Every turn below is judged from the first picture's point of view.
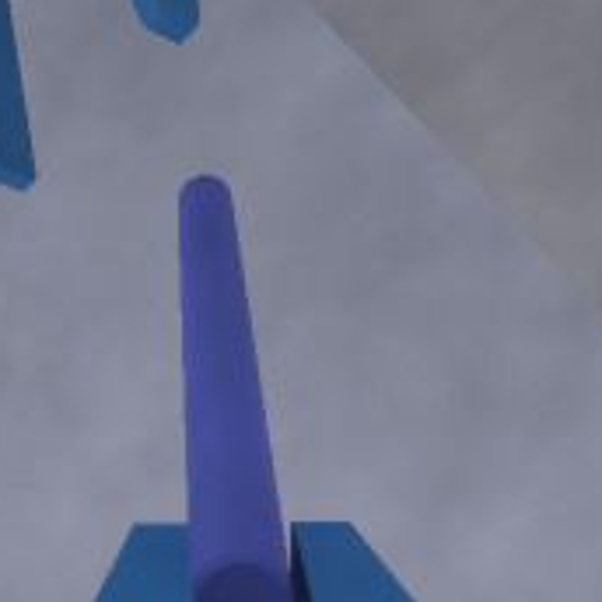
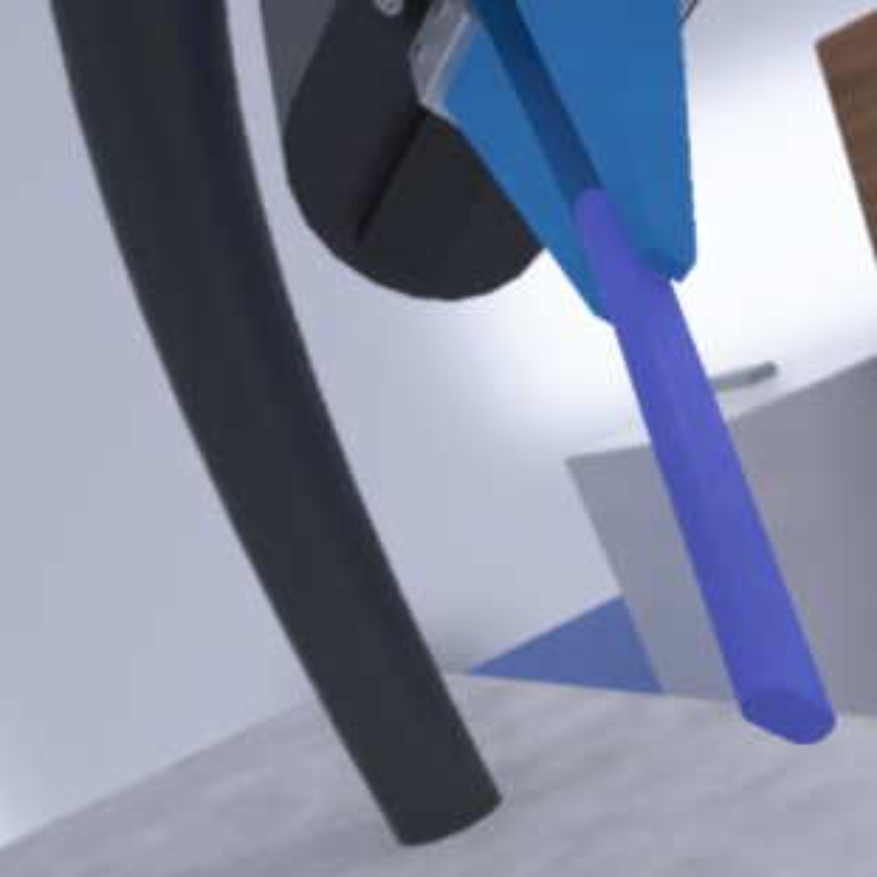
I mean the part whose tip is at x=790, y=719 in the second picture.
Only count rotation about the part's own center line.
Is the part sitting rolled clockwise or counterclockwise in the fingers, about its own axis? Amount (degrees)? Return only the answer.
counterclockwise, 8.4 deg
